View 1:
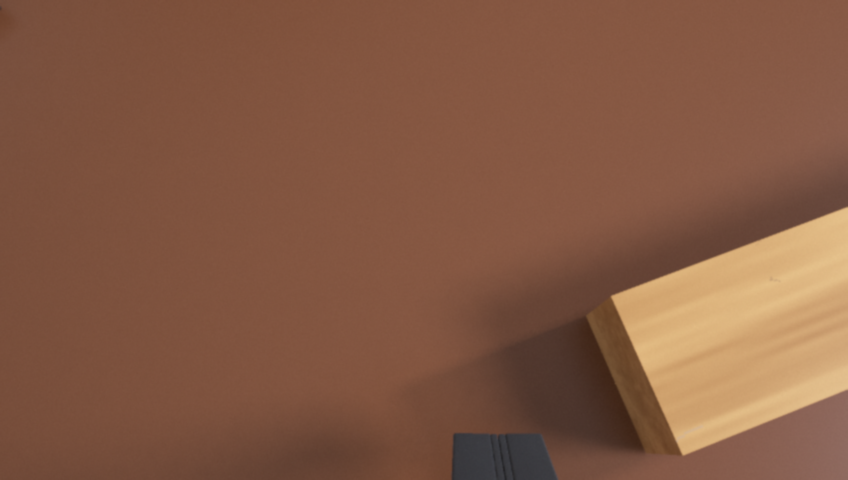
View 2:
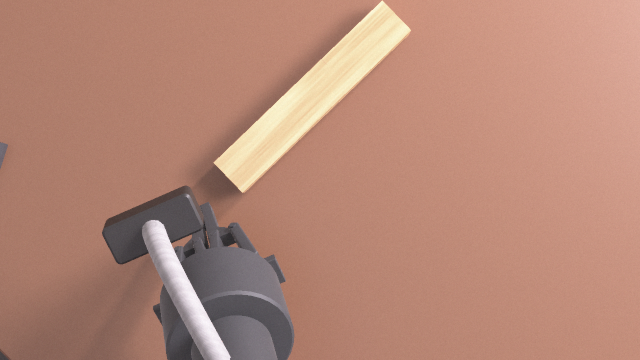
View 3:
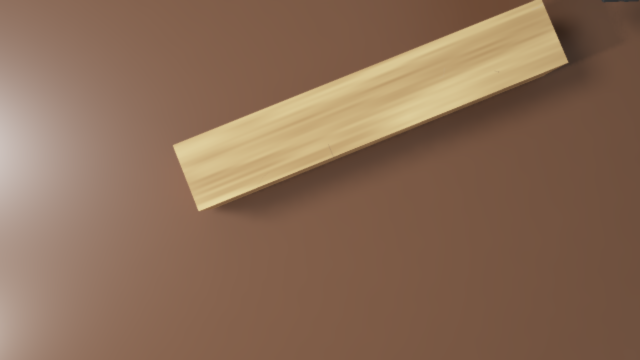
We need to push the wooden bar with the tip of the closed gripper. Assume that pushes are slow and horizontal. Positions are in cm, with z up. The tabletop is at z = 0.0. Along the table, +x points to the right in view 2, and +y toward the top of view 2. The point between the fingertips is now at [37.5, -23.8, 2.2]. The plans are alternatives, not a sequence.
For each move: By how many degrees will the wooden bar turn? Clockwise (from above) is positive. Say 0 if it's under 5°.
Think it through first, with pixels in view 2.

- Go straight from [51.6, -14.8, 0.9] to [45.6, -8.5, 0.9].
Center of mass: [312, 97]
Path: [387, 93] to [309, 12]
Looking along the push, its line passes 4.4 cm right of the center of mass.
Pushing on the right turns it counterclockwise.
Answer: -39

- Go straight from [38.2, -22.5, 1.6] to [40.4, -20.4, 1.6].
Center of mass: [312, 97]
Path: [211, 194] to [241, 165]
The line of the push goes through the center of mass.
That leaves almost no lever to turn it.
Answer: 0
